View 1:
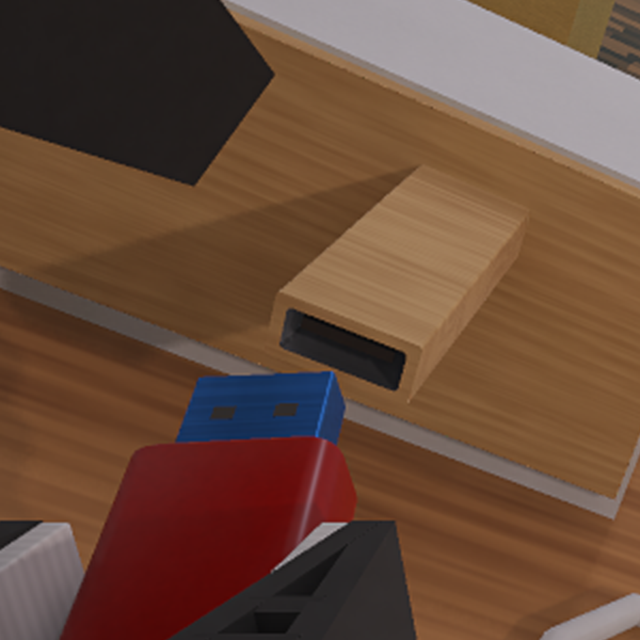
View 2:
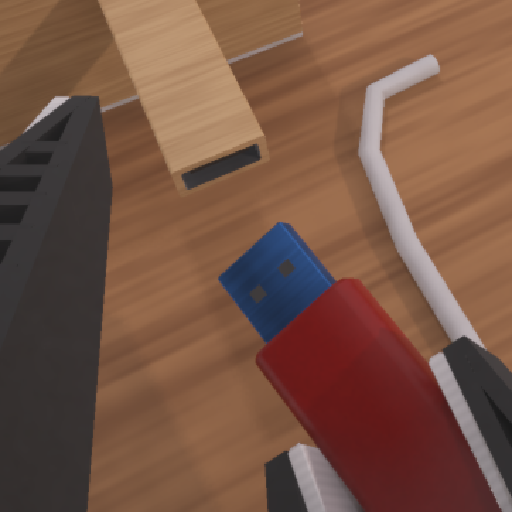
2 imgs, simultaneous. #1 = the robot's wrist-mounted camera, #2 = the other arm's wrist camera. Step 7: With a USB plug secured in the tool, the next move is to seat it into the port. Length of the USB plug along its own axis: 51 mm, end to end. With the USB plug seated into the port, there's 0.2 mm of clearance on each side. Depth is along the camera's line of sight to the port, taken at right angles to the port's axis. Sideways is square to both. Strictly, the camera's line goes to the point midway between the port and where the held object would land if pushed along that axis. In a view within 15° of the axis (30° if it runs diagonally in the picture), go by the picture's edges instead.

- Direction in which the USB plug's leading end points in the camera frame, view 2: [-0.63, -0.71, 0.30]
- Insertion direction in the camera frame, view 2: [-0.44, -0.74, 0.50]
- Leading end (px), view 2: [253, 250]
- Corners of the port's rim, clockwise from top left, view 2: [180, 174], [257, 142], [261, 159], [187, 190]
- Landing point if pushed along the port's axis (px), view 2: [212, 160]
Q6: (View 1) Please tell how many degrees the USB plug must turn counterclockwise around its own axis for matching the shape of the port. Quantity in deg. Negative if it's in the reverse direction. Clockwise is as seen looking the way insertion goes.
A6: -23
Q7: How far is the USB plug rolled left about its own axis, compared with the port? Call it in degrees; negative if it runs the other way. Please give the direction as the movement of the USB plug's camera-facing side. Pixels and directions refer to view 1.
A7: 23
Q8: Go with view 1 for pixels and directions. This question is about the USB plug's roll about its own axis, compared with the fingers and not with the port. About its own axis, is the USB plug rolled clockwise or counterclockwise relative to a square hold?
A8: Clockwise
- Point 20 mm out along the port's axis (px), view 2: [272, 274]
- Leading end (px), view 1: [273, 391]
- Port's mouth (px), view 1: [343, 350]
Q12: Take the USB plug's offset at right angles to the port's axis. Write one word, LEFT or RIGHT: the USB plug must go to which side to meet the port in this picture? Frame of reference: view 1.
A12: RIGHT
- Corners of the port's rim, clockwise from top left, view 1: [287, 306], [408, 353], [397, 392], [278, 347]
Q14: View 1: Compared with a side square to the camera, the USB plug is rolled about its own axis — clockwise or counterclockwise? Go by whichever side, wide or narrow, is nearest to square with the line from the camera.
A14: Counterclockwise
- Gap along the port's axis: 16.5 mm
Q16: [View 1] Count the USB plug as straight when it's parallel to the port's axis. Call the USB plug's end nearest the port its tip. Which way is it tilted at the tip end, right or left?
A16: left
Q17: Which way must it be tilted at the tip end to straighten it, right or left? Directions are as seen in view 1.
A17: right
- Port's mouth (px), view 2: [222, 166]
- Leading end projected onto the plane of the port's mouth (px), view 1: [338, 325]
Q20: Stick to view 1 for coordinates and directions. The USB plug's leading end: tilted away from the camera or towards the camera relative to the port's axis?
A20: Towards
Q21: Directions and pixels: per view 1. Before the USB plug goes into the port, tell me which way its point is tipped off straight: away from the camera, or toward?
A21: Toward
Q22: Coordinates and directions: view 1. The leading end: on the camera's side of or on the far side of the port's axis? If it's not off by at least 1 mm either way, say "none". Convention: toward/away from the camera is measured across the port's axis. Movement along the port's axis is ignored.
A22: Camera's side
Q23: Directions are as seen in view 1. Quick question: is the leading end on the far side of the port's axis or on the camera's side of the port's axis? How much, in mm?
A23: 1.9 mm to the camera's side
